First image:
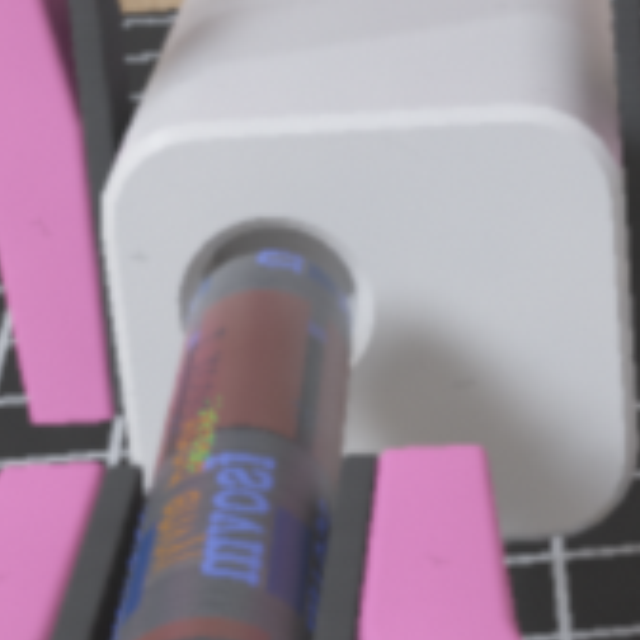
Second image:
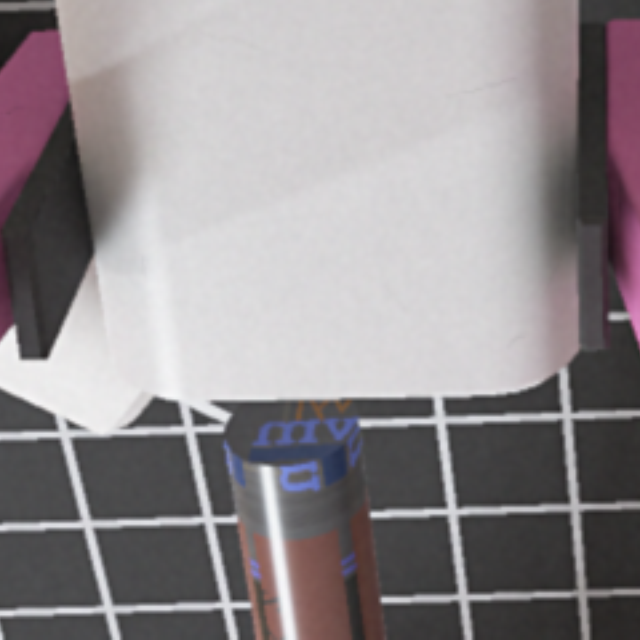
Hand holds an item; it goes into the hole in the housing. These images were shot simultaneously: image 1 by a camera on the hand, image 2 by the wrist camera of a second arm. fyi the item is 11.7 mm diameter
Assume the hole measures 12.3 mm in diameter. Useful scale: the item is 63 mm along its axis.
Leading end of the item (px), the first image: (271, 329)
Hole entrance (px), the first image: (276, 308)
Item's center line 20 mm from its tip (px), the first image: (254, 433)
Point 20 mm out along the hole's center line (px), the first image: (252, 411)
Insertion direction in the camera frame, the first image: [-0.03, -0.39, 0.92]
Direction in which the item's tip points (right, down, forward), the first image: [-0.06, -0.37, 0.93]
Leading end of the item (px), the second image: (291, 424)
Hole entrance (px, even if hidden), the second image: (274, 299)
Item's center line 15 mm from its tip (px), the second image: (310, 557)
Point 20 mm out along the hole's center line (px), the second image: (293, 481)
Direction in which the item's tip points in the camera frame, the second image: [-0.04, -0.89, -0.45]
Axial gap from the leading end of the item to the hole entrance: 11.4 mm
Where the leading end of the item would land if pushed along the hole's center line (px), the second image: (279, 318)
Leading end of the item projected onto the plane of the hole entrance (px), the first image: (283, 274)
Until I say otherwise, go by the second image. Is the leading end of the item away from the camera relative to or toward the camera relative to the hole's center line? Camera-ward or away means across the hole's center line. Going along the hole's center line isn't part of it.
Toward
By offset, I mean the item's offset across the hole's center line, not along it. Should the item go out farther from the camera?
Yes
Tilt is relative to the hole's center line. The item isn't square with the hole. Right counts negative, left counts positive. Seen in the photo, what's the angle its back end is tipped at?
-2°
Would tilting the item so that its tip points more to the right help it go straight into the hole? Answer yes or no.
yes
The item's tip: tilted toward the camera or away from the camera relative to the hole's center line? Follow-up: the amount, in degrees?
1 degree away
